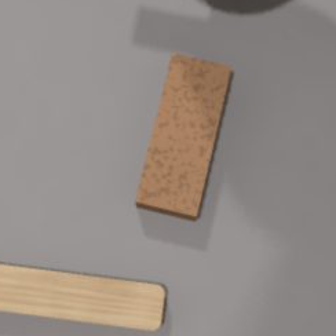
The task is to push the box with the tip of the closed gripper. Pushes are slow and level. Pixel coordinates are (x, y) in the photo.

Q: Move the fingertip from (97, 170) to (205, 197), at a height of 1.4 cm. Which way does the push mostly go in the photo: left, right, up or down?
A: right

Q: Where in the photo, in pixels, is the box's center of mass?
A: (183, 137)

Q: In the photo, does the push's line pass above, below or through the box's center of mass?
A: Below it

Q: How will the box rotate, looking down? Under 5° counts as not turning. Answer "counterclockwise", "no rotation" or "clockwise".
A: counterclockwise
